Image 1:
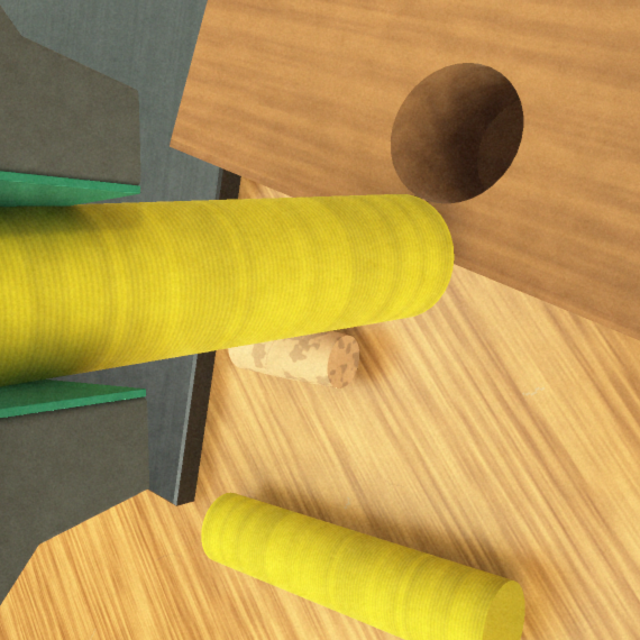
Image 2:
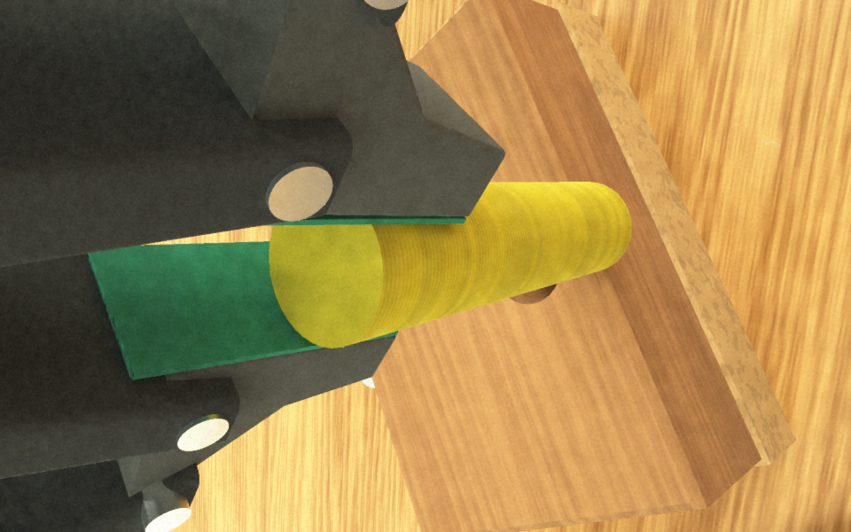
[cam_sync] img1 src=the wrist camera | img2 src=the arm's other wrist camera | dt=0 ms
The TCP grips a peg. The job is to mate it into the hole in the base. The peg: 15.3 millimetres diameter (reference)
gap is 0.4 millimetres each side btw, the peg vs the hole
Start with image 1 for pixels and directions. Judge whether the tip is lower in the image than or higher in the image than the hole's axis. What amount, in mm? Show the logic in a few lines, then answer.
Tip at (398, 256), hole at (452, 134)
Gap along the axis ≈ 1.2 mm
Pushed straight in, it lands at (403, 256)
Its miss has a component of 127.8 px toward the bottom of the picture
Scale that way ≈ 8.47 px/mm
Offset = 127.8 / 8.47 = 15.1 mm
Final answer: 15.1 mm lower

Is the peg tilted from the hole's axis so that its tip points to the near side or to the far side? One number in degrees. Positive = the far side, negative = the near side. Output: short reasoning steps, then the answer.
Tip at (398, 256)
50 mm back along its center line: (39, 293)
If it were straight, that would be at (72, 249)
The difference has a component of 34.4 px to the far side
At about 6.97 px/mm, that's 34.4 / 6.97 = 4.9 mm
Its rear end leans asin(4.9 / 50) = 6° that way, so its tip points to the near side
Final answer: -6

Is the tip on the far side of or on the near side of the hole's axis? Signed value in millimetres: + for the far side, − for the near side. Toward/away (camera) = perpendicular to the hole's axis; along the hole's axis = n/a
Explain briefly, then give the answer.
Image 1: tip at (398, 256), hole at (452, 134)
Image 2: tip at (586, 227), hole at (524, 261)
Let g be the gap along the axis, d the offset away from image 1's camera, and s the offset downward in image 1
s ≈ 15.1 mm
In image 1 it looks 1.3 mm out along the axis: 0.48 g + 0.87 d - 0.14 s = 1.3
In image 2 it looks -11.1 mm out along the axis: 0.6 g - 0.38 d - 0.7 s = -11.1
Solving: g = 1.2 mm, d = 3.3 mm
Final answer: 3.3

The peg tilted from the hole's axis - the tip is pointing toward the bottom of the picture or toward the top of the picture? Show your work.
Tip at (398, 256)
50 mm back along its center line: (39, 293)
If it were straight, that would be at (72, 249)
The difference has a component of 54.5 px toward the bottom of the picture
At about 11.56 px/mm, that's 54.5 / 11.56 = 4.7 mm
Its rear end leans asin(4.7 / 50) = 5° that way, so its tip points toward the top of the picture
Final answer: Up

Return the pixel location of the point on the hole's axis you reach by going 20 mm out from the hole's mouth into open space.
(355, 111)

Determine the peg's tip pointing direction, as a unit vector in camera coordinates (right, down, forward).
[0.83, -0.12, 0.54]

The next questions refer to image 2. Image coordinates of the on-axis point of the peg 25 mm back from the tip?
(512, 238)

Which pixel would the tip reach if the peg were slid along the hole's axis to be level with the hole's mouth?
(590, 227)

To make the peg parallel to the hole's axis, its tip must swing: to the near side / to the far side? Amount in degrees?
8 deg to the near side

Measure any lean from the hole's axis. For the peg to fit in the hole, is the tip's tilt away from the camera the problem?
Yes
